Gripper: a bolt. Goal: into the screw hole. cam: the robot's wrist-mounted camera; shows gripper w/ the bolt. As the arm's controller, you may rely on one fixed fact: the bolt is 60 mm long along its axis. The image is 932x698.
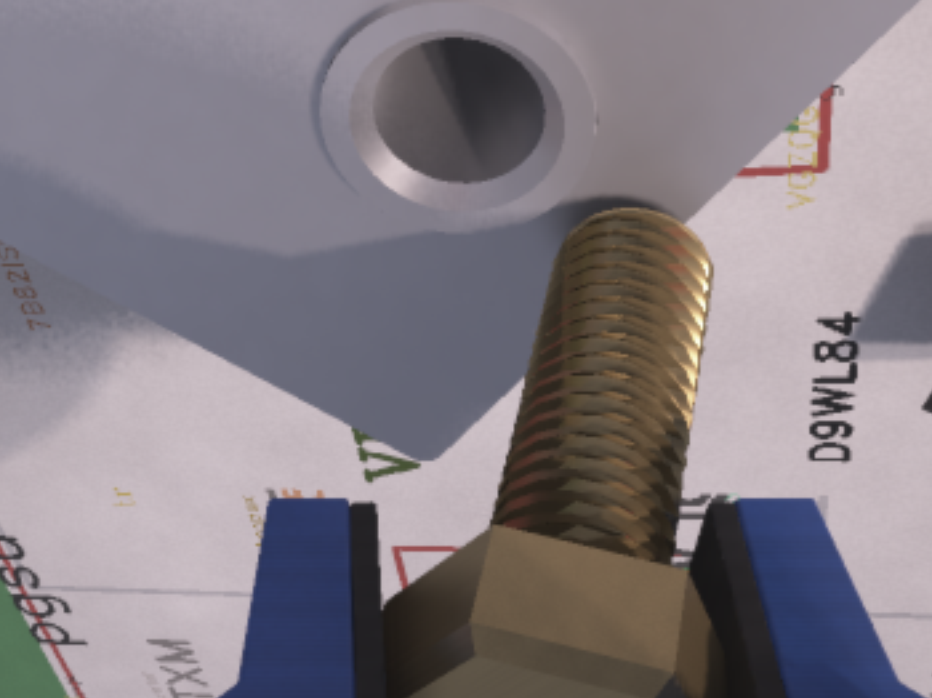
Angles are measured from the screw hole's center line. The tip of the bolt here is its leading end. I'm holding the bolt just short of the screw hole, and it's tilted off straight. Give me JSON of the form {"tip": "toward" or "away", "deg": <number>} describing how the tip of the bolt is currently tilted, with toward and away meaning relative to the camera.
{"tip": "away", "deg": 2}
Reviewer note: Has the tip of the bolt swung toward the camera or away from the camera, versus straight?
The tip has swung 2° away from the camera.
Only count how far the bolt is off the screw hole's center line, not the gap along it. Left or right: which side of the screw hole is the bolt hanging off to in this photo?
right
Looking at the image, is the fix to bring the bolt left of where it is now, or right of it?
The fix is to bring it left.
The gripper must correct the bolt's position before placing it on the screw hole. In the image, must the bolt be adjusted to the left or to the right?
To the left
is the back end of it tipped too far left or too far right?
left
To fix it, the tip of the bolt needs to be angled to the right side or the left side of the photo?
It needs to be angled to the left side.
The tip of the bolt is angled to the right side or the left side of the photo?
It is angled to the right side.
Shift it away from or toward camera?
Toward
